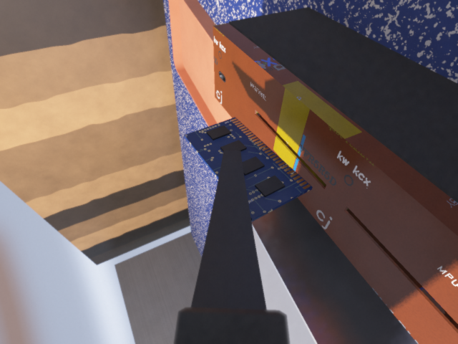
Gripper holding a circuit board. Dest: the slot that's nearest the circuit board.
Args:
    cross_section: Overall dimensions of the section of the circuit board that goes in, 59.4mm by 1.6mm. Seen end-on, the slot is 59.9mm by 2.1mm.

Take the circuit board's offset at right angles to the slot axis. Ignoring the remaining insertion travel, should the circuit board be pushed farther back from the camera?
Yes.

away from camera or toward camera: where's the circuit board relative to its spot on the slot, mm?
toward camera, 3.6 mm

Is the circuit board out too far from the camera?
No

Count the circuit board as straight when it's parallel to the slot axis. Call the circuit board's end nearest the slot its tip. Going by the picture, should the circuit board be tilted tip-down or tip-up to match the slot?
tip-down

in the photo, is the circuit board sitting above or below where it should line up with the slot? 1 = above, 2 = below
1

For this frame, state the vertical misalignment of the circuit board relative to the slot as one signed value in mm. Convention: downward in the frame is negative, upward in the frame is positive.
+1.2 mm

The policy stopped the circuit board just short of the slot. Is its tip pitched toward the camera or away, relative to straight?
Its tip is pitched away from the camera.

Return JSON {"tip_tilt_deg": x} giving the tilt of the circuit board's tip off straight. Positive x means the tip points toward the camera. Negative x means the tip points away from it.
{"tip_tilt_deg": -4}

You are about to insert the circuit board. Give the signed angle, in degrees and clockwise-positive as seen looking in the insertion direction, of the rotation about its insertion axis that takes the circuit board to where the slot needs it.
+3°

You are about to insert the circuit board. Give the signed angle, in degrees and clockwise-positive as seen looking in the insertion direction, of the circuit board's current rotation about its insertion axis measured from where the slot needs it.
-3°

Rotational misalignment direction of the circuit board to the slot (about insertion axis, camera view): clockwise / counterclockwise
counterclockwise
